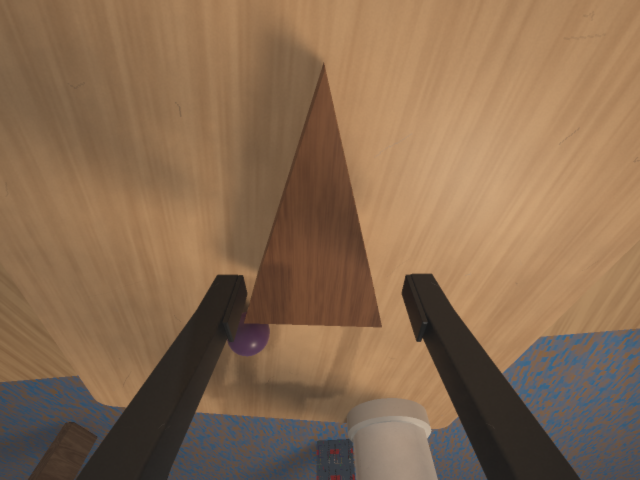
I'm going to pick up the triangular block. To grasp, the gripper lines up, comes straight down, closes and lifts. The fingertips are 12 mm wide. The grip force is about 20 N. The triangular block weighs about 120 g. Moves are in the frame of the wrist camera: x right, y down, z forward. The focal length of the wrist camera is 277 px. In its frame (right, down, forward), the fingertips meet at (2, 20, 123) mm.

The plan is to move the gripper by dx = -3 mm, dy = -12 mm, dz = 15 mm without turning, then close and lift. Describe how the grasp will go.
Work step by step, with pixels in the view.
Open fingertips: (247, 256) and (387, 255)
Their height above the table: 31 mm
Way in: clear.
The fingers overlap it by 10 mm from their tips.
Width at the pads: 53 mm
Once gripped, the pads press on it about 20° from head-on.
Weight: about 120 g
Center of mass: (316, 245), 2 mm horizontally from the middle of where it's gripped
The pads can hold that.
Answer: It's held firmly, and lifts cleanly.

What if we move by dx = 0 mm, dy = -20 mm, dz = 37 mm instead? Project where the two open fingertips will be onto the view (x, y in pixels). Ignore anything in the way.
(262, 239) and (383, 238)

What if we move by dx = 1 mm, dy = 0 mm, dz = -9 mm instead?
(241, 287) and (411, 287)
